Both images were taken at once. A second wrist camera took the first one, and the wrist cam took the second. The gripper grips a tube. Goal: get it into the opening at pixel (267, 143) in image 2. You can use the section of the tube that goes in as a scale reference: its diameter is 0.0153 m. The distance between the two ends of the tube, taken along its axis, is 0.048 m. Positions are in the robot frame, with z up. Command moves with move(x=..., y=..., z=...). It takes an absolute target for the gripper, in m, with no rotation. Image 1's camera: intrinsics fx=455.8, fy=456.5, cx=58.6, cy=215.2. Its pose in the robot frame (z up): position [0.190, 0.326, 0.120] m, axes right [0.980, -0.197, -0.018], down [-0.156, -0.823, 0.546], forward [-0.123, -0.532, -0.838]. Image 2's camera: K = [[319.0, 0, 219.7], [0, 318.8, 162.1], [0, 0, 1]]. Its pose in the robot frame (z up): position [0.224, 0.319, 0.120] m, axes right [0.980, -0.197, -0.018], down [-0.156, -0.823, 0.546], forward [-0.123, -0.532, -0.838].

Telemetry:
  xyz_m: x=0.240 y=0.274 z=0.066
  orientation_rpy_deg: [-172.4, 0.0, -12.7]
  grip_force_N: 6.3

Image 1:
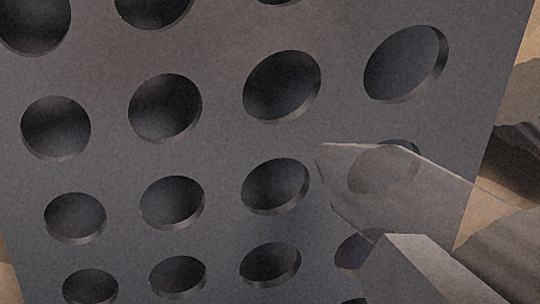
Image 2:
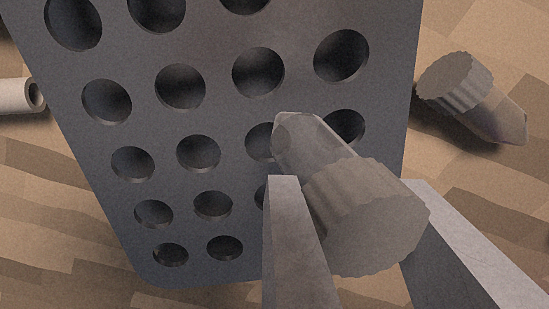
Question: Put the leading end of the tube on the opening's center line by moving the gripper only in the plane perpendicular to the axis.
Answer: move(x=0.236, y=0.260, z=0.066)

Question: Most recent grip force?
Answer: 6.3 N
